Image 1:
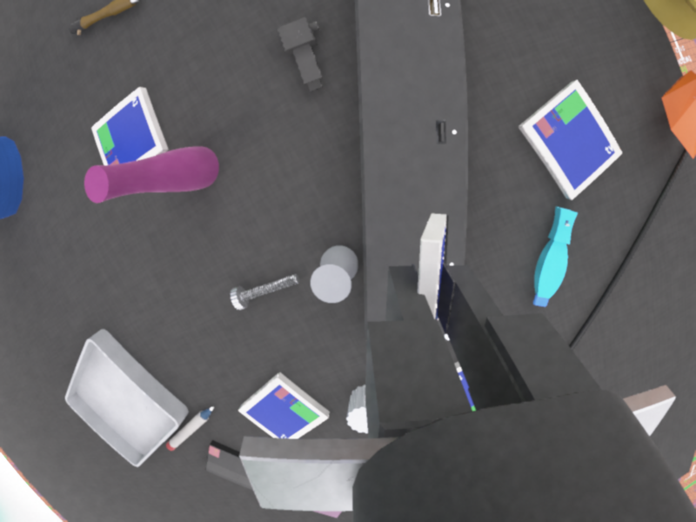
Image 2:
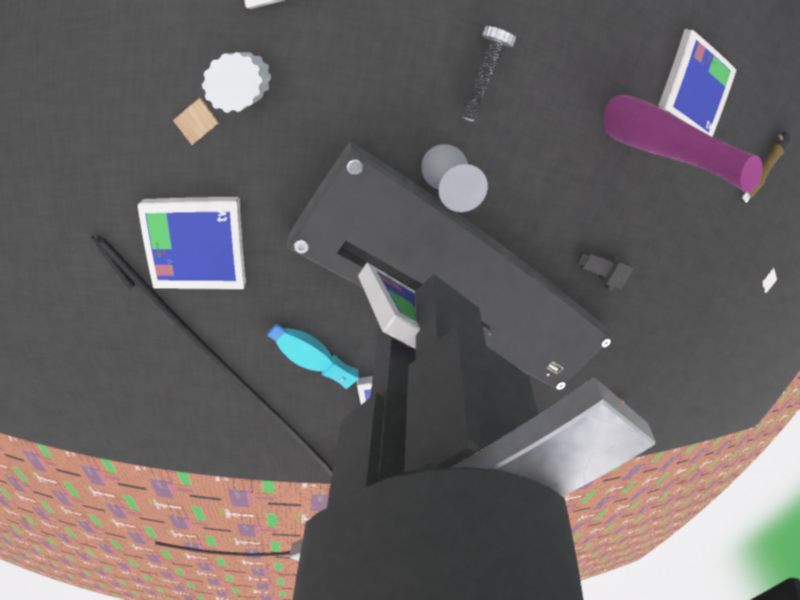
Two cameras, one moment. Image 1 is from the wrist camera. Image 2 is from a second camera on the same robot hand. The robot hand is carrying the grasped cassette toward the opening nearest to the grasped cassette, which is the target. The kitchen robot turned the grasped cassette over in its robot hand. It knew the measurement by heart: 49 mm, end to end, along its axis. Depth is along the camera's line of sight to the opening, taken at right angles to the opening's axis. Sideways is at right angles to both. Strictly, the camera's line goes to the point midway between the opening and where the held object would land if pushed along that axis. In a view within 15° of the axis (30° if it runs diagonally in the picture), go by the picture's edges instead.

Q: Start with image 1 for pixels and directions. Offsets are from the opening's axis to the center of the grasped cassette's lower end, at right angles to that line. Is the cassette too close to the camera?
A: Yes.
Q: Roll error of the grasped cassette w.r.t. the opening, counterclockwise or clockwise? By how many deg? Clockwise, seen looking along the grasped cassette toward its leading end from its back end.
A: clockwise, 1.7 deg
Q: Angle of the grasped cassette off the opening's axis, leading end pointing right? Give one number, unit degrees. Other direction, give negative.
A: 10.1
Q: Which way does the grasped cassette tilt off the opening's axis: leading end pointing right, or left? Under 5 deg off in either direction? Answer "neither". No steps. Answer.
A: right
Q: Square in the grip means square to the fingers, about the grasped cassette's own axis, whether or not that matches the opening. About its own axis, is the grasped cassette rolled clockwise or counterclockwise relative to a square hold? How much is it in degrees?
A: counterclockwise, 0.2 deg
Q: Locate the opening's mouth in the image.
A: (439, 264)
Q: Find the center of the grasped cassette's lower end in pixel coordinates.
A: (435, 268)
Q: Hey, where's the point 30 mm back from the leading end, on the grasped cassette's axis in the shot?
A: (430, 293)
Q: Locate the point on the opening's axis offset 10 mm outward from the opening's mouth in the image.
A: (441, 270)
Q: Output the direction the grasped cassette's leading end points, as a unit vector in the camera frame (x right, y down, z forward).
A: [0.30, -0.30, 0.91]
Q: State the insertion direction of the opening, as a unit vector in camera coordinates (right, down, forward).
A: [0.11, -0.30, 0.95]
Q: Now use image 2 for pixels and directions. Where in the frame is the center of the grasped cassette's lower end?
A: (410, 297)
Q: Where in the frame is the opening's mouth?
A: (387, 272)
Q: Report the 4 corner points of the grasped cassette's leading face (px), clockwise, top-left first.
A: (367, 263), (456, 317), (448, 326), (359, 274)
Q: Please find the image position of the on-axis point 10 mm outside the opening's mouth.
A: (390, 283)
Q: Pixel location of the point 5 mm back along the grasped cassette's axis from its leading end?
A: (414, 302)
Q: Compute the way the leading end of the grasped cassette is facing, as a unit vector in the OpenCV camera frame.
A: [-0.25, -0.42, 0.87]
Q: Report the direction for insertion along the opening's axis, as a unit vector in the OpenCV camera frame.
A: [-0.15, -0.56, 0.81]
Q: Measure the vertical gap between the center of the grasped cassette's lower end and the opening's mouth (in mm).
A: 23.8 mm
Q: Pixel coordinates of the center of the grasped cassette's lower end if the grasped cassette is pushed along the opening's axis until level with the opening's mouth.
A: (402, 269)
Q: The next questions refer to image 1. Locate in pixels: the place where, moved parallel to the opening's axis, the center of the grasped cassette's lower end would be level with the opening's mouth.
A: (430, 254)
